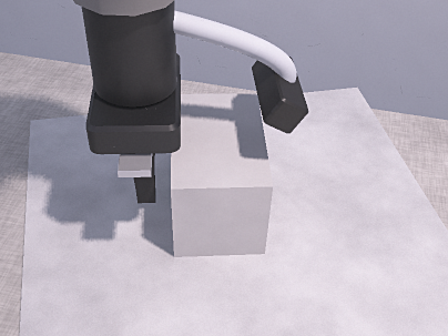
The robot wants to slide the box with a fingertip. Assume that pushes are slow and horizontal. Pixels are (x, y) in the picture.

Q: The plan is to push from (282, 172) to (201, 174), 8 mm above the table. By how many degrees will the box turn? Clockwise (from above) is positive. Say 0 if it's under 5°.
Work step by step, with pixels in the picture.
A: In the picture, it goes mostly left.
The center of mass is at (217, 172). Projected to the push's height, it's at (216, 198).
The push's line passes above the center of mass.
Pushing left, above the center of mass, turns it counterclockwise.
Answer: -39
